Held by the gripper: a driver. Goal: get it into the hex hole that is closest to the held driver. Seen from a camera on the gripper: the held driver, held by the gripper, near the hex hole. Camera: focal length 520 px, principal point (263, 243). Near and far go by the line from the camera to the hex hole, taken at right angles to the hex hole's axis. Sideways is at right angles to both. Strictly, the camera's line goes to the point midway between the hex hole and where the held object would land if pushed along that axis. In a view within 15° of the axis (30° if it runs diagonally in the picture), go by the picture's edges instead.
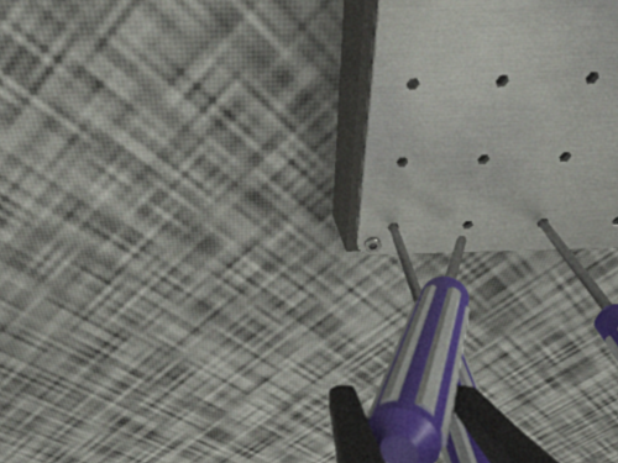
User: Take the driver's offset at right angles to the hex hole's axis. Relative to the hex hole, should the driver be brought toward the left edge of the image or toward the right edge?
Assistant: It should be brought toward the right edge.

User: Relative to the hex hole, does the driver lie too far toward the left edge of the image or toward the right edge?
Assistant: It lies too far toward the left edge.

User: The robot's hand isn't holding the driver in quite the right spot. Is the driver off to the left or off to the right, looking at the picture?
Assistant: It's off to the left.

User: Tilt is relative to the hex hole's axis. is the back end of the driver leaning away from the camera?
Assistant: no

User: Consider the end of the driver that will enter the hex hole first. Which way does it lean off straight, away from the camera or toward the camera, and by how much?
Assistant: Away from the camera, 28°

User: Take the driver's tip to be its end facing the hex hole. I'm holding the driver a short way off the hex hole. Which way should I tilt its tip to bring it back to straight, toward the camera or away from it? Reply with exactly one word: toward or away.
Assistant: toward

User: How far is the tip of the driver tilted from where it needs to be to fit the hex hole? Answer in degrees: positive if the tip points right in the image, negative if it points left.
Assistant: +11°
